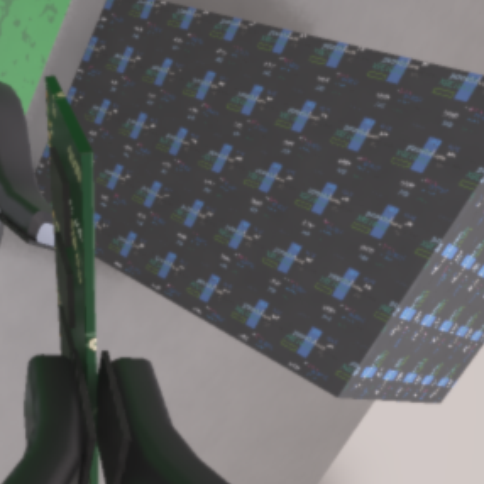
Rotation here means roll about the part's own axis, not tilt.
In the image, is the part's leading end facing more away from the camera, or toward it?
Away
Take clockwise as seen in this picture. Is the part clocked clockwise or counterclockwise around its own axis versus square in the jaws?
Counterclockwise
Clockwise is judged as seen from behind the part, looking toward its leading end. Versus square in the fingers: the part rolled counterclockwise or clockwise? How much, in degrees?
Counterclockwise, 9°
